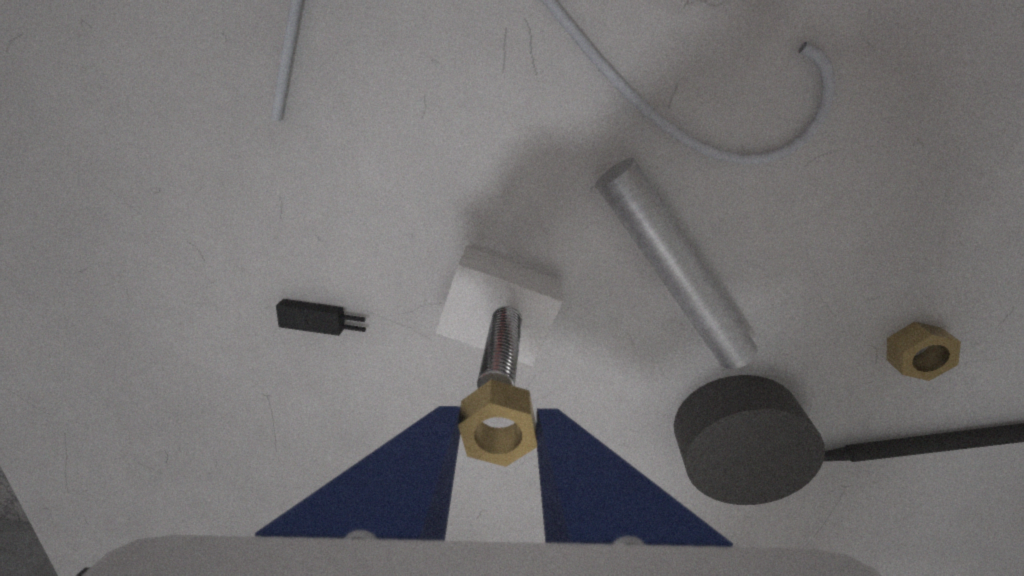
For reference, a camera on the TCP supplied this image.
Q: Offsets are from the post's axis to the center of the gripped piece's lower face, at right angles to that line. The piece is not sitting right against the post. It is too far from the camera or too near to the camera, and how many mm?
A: Too near to the camera, by 1.7 mm.

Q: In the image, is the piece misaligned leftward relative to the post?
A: No

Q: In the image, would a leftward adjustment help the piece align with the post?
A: Yes

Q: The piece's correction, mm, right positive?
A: -2.1 mm

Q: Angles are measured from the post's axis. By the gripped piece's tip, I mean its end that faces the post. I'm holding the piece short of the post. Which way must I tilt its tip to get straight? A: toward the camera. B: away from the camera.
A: A

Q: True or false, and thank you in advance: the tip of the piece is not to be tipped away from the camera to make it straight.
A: True

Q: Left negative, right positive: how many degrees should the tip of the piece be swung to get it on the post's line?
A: 5°

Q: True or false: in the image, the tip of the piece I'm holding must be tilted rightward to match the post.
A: True

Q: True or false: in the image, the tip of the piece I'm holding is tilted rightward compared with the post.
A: False
